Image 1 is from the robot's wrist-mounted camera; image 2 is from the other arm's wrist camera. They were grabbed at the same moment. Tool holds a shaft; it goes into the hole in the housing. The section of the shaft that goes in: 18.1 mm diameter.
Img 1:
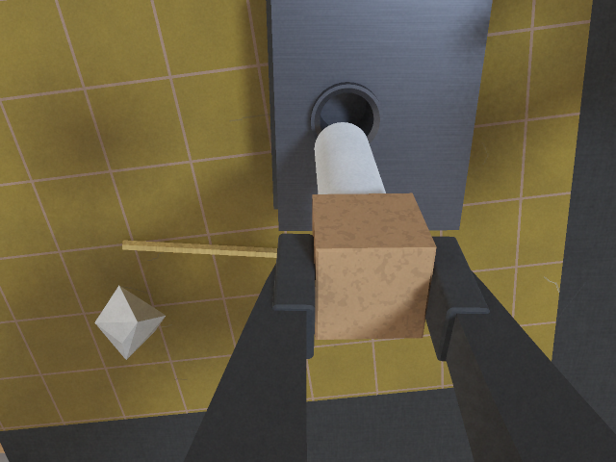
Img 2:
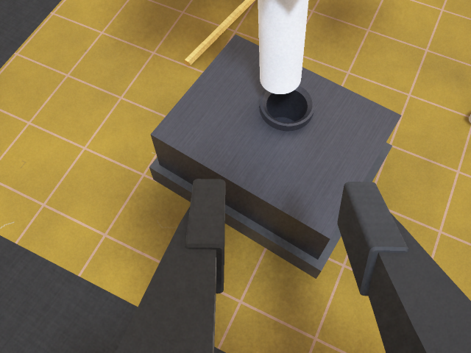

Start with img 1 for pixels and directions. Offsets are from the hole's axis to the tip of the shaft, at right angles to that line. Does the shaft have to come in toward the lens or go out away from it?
in
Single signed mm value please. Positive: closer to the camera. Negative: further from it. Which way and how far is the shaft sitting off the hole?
-5
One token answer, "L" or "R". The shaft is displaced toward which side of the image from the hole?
L
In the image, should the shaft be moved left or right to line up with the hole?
Right
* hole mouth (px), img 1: (347, 121)
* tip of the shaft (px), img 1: (341, 148)
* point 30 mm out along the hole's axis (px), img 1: (354, 147)
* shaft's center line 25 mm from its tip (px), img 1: (348, 180)
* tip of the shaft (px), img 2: (280, 77)
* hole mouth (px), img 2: (287, 102)
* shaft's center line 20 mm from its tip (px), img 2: (281, 45)
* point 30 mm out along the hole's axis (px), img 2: (295, 58)
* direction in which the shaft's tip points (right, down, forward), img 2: [0.07, 0.47, 0.88]
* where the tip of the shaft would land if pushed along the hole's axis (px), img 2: (278, 92)
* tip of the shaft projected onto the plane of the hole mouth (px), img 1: (339, 139)
